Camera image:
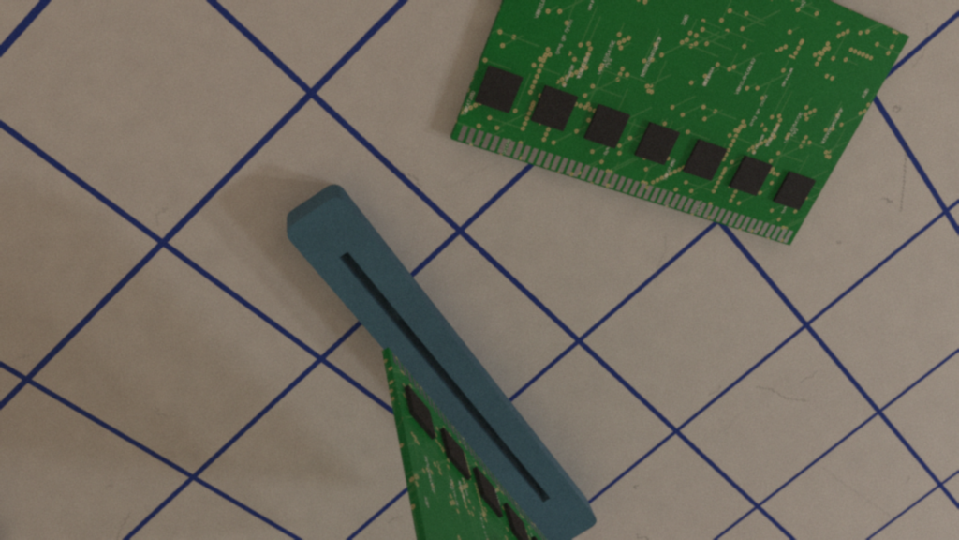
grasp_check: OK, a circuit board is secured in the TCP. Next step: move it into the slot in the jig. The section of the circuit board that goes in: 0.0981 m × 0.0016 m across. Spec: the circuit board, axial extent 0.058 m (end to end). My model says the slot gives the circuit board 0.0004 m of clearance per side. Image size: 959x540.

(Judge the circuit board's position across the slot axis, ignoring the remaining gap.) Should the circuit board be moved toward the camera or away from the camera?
toward the camera
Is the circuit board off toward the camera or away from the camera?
away from the camera
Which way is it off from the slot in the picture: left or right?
Right
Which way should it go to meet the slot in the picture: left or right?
Left
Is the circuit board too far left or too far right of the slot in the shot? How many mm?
Right, 2.5 mm
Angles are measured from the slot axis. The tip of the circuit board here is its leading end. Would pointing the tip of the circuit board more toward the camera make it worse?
Yes
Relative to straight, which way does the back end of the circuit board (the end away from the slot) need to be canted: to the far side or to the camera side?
Camera side
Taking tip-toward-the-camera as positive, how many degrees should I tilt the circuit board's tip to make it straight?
-2 degrees
